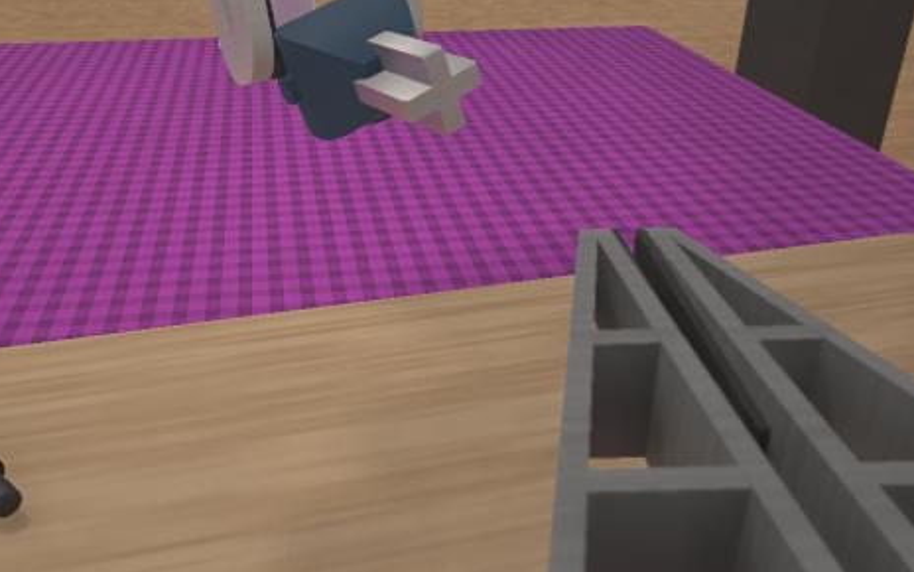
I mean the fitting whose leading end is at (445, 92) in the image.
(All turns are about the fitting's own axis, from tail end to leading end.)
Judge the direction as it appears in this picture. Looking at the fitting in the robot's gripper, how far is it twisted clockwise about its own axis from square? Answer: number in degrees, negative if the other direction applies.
-15.9

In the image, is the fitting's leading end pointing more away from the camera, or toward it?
toward

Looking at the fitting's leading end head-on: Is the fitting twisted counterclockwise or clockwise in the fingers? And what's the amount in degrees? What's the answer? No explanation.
15.9 deg counterclockwise

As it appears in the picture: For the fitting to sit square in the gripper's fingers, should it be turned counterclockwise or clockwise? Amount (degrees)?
15.9 deg clockwise

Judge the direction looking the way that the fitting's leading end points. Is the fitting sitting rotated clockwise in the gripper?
yes
